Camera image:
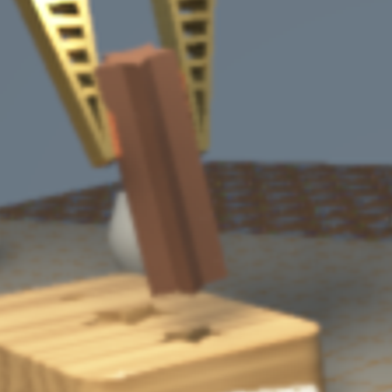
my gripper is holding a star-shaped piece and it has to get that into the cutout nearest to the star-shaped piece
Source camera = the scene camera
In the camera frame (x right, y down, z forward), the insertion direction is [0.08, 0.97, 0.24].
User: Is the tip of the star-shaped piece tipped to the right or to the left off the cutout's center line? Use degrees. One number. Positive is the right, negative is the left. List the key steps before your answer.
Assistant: Tip at x=187, y=283
50 mm back along its center line: x=147, y=119
If it were straight, that would be at x=168, y=111
The difference has a component of 21.0 px to the left
At about 3.59 px/mm, that's 21.0 / 3.59 = 5.8 mm
Its top leans asin(5.8 / 50) = 7° that way, so its tip points to the right
Final answer: +7
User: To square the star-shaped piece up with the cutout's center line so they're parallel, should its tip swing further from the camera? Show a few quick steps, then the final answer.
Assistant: If it were straight, the star-shaped piece would be seen about 79° from end-on
It's seen about 70° from end-on
Its top leans 79 - 70 = 9° nearer to the camera, so its tip points further from the camera
Final answer: no
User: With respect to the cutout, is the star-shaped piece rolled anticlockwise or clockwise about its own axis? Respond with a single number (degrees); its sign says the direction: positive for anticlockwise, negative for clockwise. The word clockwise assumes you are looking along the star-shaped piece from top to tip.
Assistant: 0
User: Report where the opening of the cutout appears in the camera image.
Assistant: x=190, y=335
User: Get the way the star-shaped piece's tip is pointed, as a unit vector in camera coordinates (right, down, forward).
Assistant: [0.16, 0.90, 0.40]
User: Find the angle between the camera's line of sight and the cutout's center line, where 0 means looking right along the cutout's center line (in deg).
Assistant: 78 degrees
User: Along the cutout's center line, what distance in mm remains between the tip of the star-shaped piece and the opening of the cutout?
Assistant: 16.2 mm
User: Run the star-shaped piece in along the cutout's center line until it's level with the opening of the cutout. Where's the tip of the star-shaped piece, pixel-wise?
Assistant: x=194, y=337
